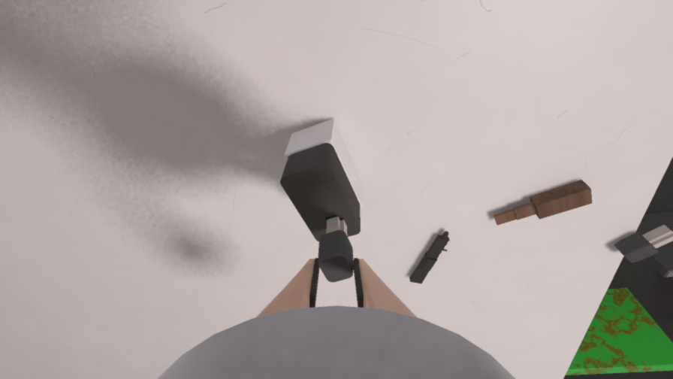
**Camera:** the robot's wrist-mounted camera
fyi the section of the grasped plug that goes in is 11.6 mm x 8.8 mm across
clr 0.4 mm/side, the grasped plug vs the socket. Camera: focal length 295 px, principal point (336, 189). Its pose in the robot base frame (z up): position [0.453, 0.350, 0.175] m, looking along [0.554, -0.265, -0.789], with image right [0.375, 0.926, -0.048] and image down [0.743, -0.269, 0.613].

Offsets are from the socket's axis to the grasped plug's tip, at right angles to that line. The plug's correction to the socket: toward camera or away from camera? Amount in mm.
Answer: Away from camera, 1.9 mm.

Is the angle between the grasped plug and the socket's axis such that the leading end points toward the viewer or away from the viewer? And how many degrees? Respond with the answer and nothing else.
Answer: 7 degrees away

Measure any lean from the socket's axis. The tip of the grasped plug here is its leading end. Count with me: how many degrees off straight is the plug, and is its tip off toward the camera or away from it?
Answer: 7 degrees, away from the camera.

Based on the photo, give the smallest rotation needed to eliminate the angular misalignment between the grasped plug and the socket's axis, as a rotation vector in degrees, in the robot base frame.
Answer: [5, 5, 0]

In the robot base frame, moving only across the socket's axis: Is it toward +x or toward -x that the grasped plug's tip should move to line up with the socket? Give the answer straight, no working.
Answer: +x

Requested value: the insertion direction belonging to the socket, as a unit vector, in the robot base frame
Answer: [0.00, 0.00, -1.00]

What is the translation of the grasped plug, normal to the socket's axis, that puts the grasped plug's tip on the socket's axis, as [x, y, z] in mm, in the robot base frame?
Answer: [1.4, -1.5, 0.0]

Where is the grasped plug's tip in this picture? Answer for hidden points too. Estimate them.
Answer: (336, 225)

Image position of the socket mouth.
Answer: (335, 223)

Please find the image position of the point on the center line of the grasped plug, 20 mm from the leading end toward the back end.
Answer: (336, 249)

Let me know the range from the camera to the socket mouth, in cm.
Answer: 17.3 cm

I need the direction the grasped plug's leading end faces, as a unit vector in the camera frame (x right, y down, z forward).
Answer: [0.00, -0.52, 0.86]

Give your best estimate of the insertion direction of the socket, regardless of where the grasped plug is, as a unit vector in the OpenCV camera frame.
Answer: [0.05, -0.61, 0.79]

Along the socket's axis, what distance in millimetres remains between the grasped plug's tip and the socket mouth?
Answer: 3.6 mm

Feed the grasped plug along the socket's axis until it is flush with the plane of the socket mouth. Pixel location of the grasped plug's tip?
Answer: (336, 221)

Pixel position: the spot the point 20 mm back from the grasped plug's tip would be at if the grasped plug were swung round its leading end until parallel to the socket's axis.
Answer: (334, 253)
